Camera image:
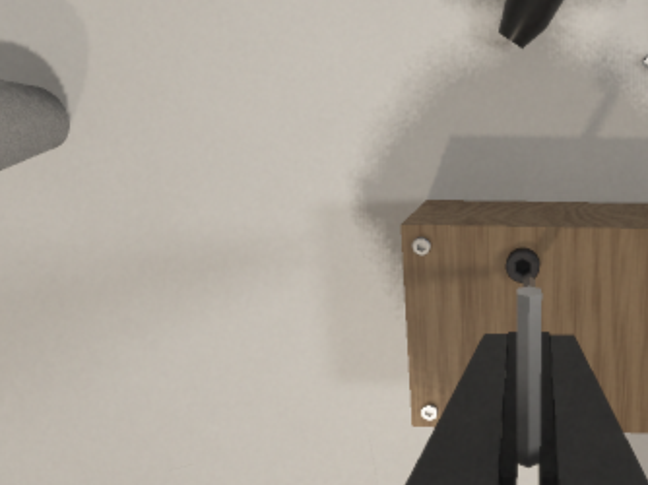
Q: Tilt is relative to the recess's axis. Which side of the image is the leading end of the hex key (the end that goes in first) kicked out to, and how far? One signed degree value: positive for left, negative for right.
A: 2.3°
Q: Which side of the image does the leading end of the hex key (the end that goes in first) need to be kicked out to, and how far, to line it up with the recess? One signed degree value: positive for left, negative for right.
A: -2.3°
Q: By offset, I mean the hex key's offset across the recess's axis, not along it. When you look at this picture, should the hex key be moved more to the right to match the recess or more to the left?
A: left
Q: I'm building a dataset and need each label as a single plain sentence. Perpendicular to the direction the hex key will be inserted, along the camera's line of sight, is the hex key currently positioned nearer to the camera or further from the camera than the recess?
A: It is positioned further from the camera.
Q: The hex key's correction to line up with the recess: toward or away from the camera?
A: Toward
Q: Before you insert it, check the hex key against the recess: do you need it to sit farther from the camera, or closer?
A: Closer
